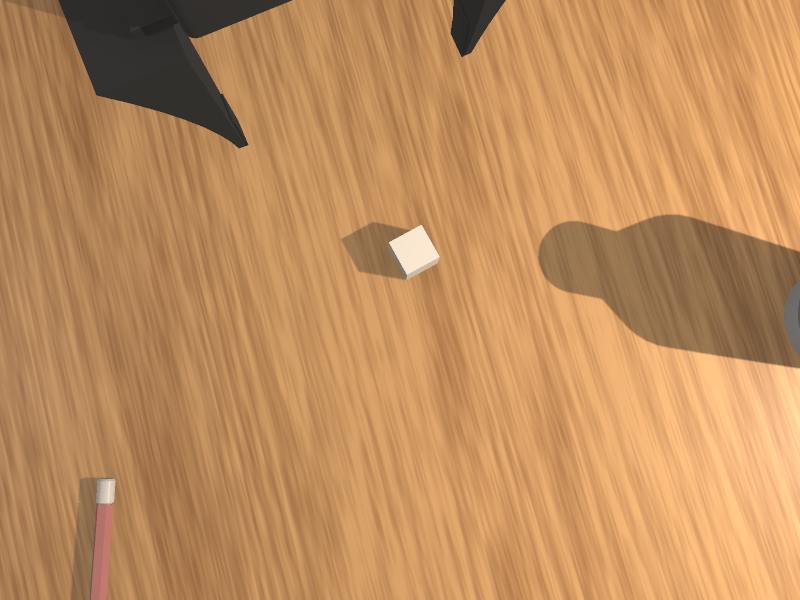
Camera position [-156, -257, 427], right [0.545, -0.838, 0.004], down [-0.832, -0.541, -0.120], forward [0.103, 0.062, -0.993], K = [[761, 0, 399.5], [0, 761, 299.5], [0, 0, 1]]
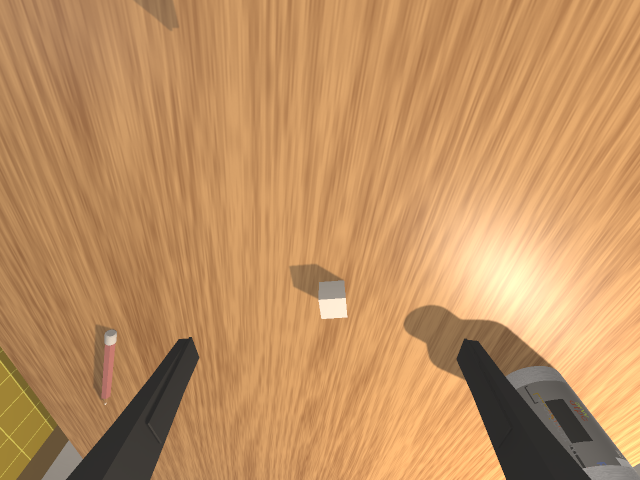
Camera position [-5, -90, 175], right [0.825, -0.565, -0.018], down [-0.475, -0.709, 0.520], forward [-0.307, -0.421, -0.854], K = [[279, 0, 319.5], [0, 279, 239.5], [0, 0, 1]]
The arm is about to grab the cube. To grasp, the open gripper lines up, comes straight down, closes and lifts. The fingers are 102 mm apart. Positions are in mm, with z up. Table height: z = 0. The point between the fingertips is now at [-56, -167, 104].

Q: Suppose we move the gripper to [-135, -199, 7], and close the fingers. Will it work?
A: No.

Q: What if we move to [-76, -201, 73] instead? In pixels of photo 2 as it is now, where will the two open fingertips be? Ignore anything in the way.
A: [239, 346] and [422, 347]

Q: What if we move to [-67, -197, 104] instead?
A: [228, 393] and [458, 395]

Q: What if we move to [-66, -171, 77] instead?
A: [210, 313] and [419, 314]

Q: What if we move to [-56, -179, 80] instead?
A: [235, 318] and [448, 319]
